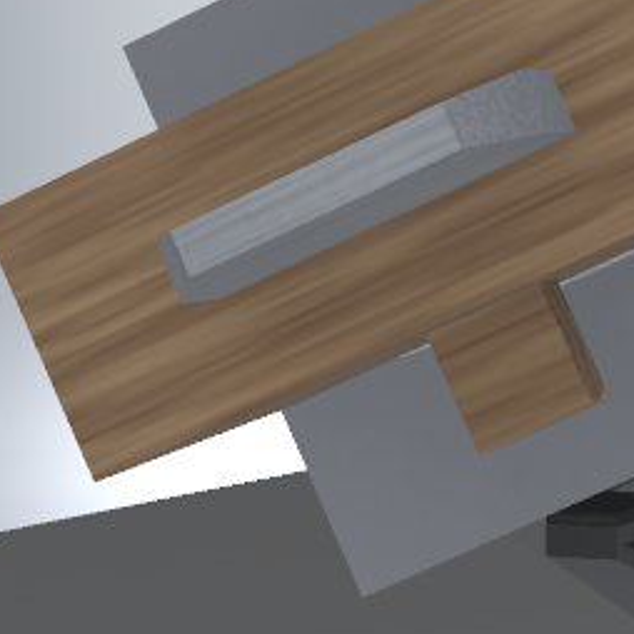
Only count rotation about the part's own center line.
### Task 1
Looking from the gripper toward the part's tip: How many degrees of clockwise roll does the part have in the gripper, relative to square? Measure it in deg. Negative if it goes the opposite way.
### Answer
+26
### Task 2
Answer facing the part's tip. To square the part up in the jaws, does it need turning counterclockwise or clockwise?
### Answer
clockwise
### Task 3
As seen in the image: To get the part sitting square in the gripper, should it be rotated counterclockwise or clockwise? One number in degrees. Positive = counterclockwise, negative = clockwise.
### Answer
-26
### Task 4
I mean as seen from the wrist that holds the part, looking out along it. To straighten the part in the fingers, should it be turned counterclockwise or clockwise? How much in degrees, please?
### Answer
counterclockwise, 26°
